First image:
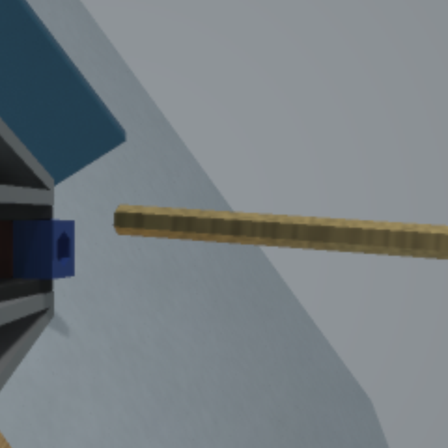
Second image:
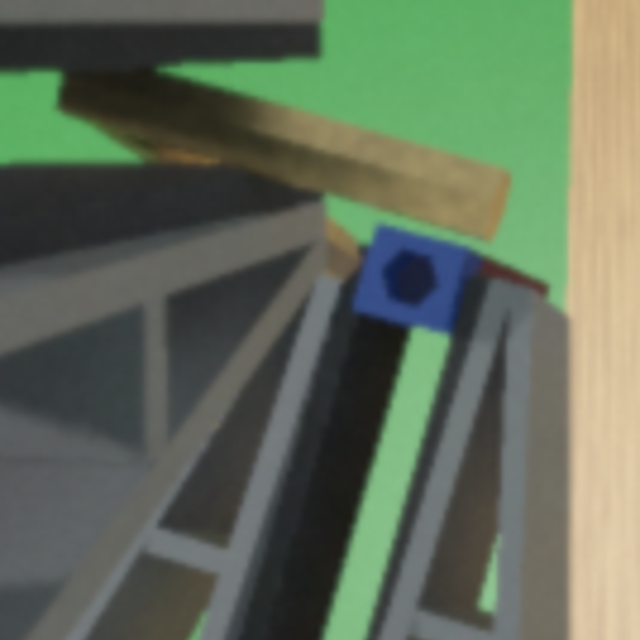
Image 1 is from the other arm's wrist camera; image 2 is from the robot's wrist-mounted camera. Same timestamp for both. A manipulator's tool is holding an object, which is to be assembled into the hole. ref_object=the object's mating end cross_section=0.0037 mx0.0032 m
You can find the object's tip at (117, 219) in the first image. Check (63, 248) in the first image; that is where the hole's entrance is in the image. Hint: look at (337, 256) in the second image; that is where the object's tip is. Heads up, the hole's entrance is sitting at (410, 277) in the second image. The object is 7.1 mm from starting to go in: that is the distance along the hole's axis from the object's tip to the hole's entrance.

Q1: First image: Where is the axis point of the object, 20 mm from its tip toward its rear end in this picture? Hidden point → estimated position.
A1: (282, 231)
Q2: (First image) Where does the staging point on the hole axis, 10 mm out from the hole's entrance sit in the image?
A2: (139, 250)
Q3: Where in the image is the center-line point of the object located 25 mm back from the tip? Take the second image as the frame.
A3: (257, 198)
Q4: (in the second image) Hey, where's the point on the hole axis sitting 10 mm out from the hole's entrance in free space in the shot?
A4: (375, 265)
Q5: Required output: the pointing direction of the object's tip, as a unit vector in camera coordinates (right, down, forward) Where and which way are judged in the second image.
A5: [0.15, 0.22, 0.96]
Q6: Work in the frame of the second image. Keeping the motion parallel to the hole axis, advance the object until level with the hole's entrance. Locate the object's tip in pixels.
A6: (363, 265)
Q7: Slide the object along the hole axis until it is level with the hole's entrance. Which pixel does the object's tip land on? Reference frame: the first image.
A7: (63, 219)
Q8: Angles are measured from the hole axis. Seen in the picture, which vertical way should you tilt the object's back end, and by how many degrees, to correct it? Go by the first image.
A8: Up, 4°
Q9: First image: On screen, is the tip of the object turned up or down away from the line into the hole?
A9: up
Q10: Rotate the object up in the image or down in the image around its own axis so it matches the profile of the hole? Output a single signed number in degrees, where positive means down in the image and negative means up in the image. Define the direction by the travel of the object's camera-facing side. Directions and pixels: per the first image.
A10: 1
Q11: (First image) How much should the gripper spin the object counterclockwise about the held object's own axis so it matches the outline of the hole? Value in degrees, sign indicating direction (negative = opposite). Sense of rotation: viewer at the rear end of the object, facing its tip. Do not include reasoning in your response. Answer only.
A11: 1
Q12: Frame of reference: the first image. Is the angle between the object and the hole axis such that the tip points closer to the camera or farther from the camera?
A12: closer
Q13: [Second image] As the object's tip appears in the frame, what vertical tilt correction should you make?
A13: Tip tilted up
